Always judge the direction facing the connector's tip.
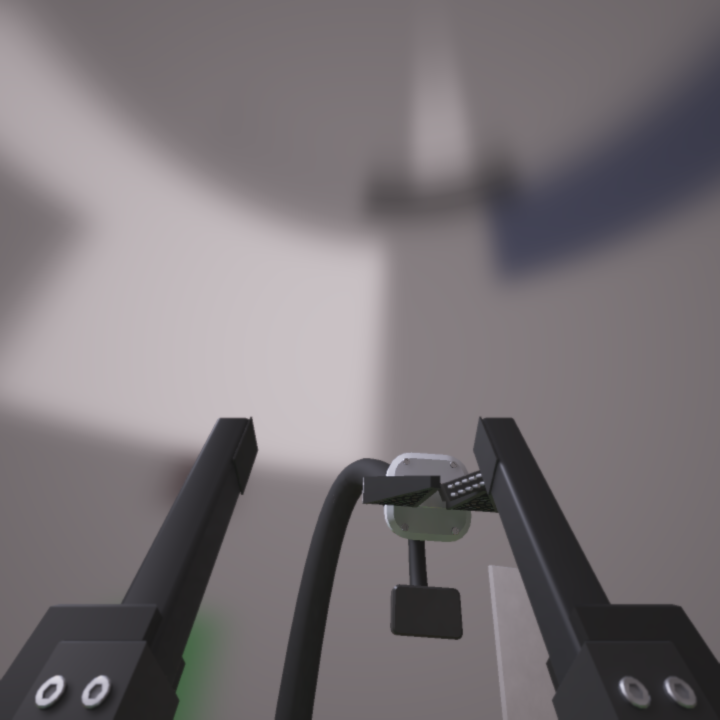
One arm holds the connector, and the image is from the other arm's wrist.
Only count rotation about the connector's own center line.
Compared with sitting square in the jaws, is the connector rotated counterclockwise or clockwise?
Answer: counterclockwise
